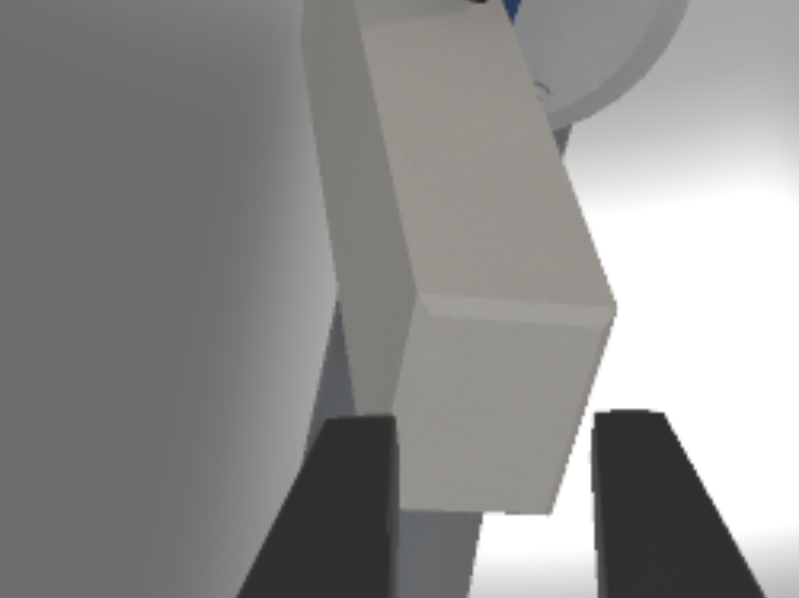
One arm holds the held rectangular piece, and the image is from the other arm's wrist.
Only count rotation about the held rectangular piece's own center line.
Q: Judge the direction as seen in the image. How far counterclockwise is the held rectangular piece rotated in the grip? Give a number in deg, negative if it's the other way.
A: 8
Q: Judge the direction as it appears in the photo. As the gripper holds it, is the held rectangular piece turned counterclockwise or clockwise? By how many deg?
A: 8° counterclockwise
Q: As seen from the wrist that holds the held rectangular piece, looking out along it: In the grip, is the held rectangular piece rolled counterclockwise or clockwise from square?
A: clockwise
